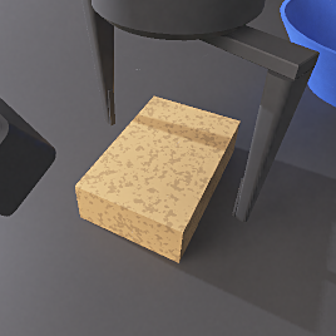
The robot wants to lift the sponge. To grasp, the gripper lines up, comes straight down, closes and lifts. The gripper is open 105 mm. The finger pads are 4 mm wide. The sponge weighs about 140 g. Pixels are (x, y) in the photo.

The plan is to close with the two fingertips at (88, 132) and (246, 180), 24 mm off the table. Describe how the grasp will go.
It's held firmly, and lifts cleanly.
